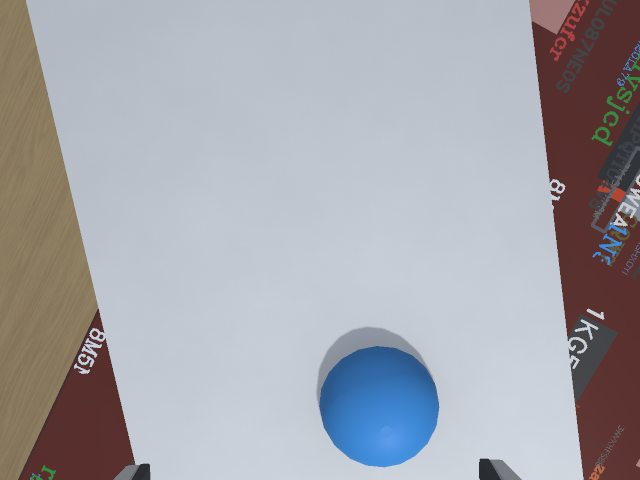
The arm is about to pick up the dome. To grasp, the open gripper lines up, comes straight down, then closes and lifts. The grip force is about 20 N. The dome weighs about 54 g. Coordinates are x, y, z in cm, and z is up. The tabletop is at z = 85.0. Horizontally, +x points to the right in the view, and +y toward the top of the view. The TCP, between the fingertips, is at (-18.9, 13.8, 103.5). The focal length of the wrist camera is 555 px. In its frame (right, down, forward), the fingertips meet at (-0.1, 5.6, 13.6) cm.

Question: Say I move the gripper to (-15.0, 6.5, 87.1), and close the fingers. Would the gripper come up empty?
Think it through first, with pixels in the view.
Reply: Open fingertips: (312, 430) and (456, 428)
Their height above the table: 2.1 cm
Way in: clear.
The fingers overlap it by 1.4 cm from their tips.
They meet a corner or a slope.
That's too steep for friction to hold.
Answer: Yes

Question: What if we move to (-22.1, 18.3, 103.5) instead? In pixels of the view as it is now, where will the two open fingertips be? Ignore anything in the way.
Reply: (4, 290) and (350, 286)

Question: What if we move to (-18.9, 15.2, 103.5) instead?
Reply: (148, 418) and (480, 413)
